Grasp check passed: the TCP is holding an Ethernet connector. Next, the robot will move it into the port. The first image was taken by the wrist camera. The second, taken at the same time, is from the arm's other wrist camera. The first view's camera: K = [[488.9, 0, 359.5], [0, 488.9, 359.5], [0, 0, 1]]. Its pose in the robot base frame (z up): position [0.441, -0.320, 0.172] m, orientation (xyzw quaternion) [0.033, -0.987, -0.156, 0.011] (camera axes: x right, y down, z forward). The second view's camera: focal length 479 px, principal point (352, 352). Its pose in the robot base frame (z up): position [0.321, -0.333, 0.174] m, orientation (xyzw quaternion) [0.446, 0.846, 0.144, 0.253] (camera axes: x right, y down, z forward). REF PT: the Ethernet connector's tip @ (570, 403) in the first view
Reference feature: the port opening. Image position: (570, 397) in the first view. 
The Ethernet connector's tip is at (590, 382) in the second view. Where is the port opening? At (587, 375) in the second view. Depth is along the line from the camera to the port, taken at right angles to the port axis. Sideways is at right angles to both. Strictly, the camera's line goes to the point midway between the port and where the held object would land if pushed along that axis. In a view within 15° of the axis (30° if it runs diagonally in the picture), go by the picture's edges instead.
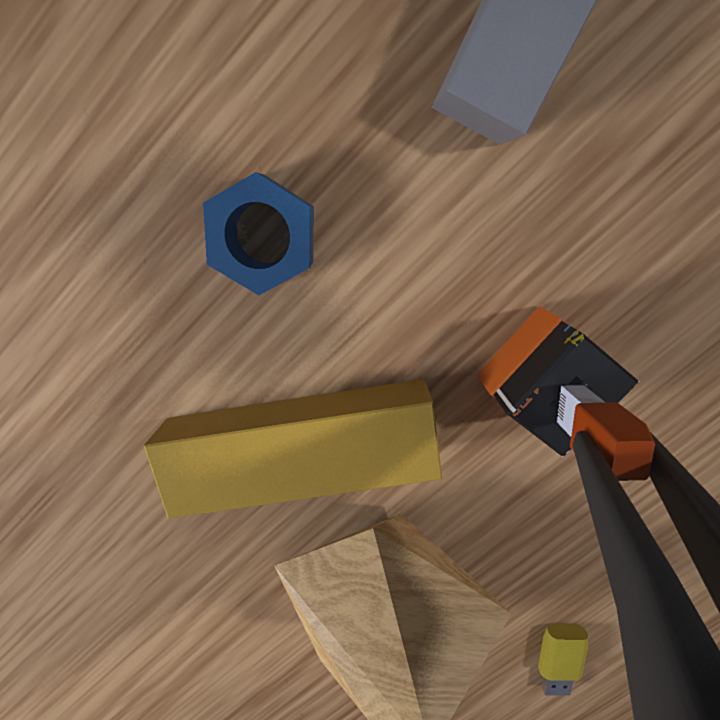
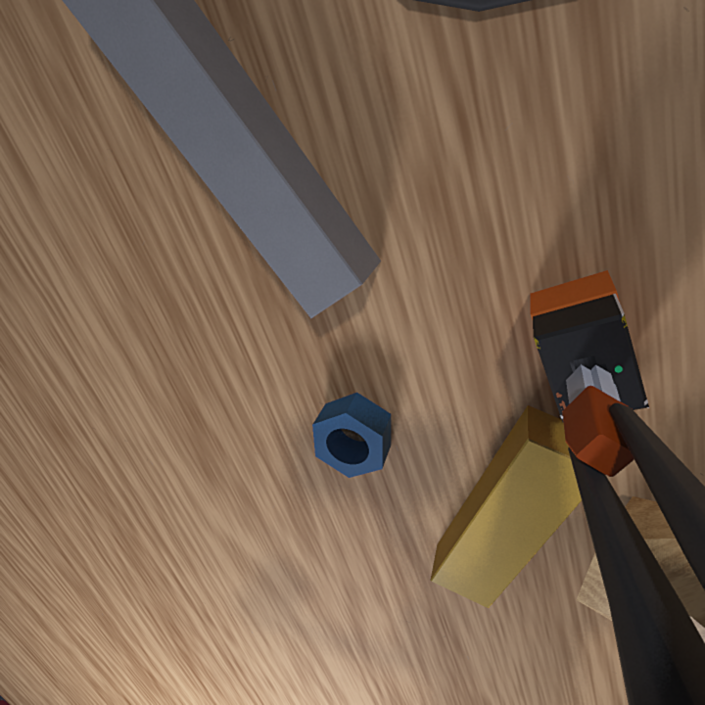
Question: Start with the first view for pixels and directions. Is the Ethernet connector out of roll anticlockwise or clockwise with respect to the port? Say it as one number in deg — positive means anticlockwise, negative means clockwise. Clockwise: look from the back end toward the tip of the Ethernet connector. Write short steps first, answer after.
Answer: Across its tip, its midline runs from (567, 421) to (572, 385)
Matched to the port, that would run from (556, 417) to (584, 389)
So it's rolled about 39° anticlockwise
=> 39
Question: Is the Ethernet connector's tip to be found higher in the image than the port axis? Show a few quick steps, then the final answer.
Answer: Tip at (570, 403), port at (570, 397)
Gap along the axis ≈ 1.7 mm
Pushed straight in, it lands at (567, 401)
Its miss has a component of 4.9 px toward the bottom of the picture
Scale that way ≈ 3.43 px/mm
Offset = 4.9 / 3.43 = 1.4 mm
=> no
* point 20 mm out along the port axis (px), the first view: (602, 426)
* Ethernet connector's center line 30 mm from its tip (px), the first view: (623, 452)
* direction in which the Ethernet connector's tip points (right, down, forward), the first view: [-0.01, -0.30, 0.95]
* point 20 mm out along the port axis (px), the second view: (595, 413)
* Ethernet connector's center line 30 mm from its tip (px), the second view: (603, 445)
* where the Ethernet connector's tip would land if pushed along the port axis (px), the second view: (589, 379)
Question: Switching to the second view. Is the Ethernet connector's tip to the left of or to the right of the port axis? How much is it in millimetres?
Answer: right, 0.5 mm
